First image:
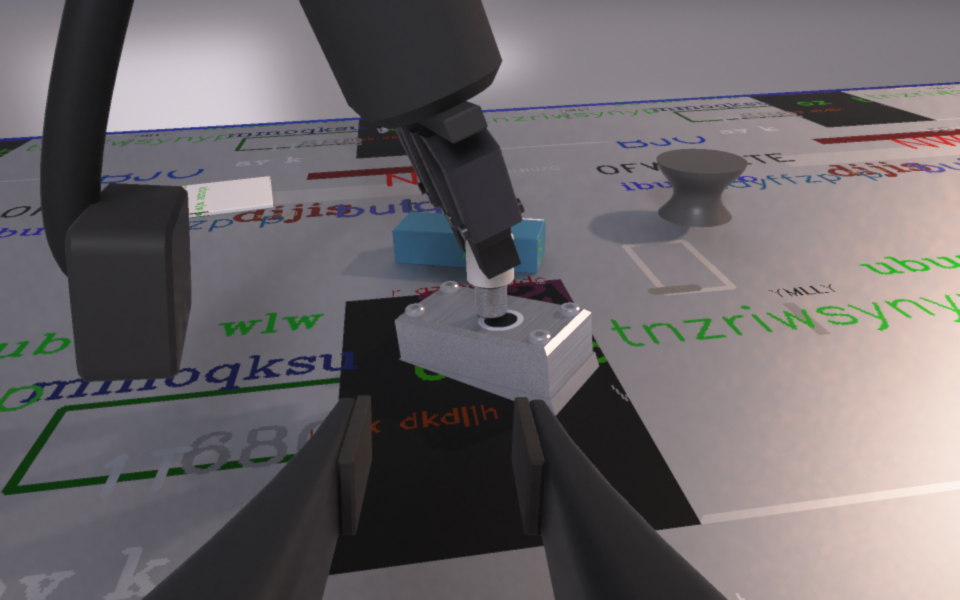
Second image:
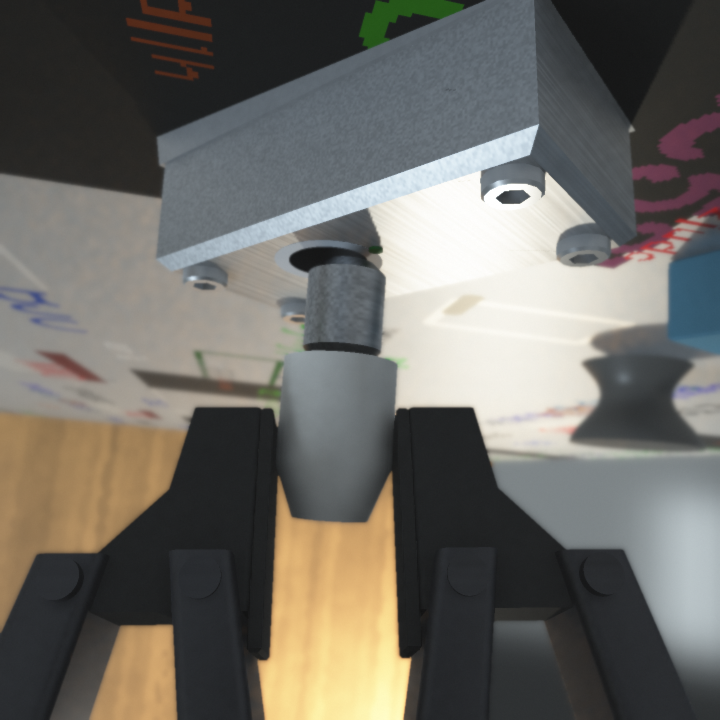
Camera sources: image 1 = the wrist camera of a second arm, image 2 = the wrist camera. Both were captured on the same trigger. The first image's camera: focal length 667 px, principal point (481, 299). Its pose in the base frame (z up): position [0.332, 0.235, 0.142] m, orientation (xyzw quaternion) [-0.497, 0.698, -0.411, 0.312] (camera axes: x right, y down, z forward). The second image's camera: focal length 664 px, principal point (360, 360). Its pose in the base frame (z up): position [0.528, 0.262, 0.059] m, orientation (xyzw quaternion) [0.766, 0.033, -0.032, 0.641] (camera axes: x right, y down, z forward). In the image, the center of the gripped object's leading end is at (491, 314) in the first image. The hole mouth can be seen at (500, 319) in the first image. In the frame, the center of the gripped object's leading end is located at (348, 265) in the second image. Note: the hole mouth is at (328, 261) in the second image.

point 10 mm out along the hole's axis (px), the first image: (498, 293)
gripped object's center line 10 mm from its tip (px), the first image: (490, 288)
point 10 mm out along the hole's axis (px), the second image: (326, 327)
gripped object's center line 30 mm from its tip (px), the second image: (332, 478)
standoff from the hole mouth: 1 mm
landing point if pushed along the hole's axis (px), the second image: (348, 256)
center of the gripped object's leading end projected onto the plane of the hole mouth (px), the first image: (491, 317)

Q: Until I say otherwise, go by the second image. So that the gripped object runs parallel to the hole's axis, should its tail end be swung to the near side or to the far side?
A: near side

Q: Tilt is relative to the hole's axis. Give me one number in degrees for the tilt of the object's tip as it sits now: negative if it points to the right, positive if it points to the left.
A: -2°

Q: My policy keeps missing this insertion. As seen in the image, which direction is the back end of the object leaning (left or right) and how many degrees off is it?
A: Left, 2 degrees

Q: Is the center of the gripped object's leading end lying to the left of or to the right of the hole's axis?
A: right

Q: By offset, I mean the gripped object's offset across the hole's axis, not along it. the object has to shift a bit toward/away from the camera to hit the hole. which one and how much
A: away, 2 mm

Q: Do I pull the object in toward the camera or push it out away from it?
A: Push it out away from the camera, 2 mm.

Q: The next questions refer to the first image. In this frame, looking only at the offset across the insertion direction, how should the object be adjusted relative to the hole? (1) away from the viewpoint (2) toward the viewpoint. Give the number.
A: 2

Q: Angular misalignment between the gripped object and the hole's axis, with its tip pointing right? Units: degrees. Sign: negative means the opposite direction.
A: -4

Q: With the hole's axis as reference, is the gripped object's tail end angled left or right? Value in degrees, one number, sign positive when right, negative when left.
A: +4
